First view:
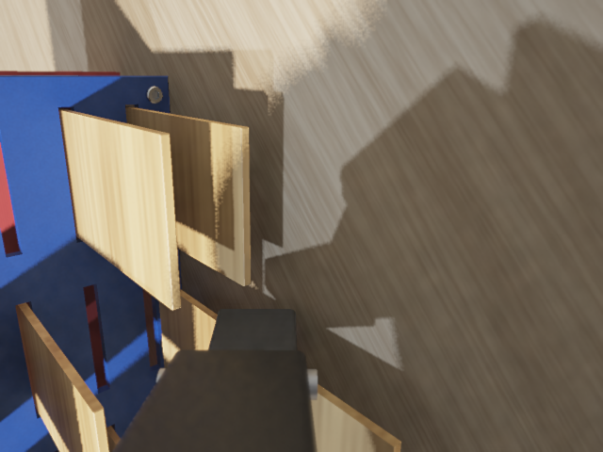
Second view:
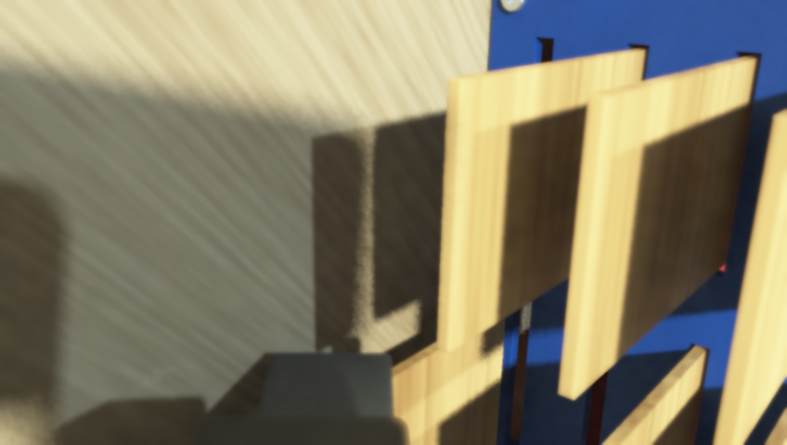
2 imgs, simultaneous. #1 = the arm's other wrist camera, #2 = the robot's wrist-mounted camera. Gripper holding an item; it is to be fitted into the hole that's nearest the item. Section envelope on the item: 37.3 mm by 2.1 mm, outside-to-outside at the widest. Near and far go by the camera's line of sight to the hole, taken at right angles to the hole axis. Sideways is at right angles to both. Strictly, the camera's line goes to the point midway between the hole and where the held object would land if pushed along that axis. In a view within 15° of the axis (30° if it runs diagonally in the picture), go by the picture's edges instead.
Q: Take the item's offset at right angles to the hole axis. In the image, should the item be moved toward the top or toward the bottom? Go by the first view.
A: Bottom
